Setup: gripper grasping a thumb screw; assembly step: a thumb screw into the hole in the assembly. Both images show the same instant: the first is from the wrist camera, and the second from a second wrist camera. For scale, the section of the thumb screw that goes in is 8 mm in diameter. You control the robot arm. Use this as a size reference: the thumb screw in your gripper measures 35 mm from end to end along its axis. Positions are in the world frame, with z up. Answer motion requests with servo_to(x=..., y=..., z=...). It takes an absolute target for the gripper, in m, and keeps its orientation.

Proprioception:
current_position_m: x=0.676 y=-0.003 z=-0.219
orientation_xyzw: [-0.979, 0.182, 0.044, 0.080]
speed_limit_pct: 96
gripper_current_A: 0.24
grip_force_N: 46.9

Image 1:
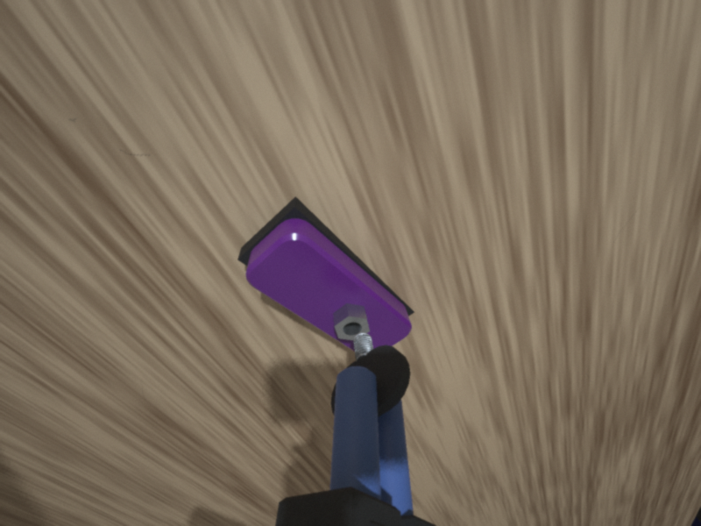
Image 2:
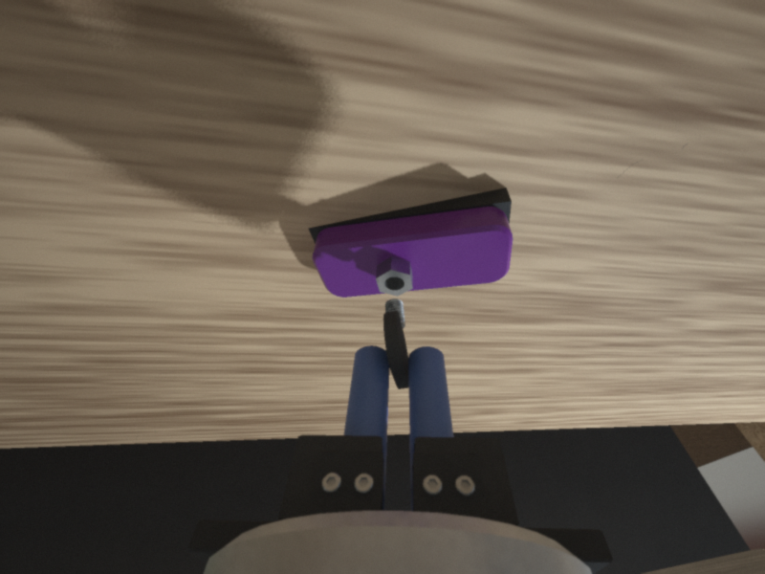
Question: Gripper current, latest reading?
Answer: 0.24 A
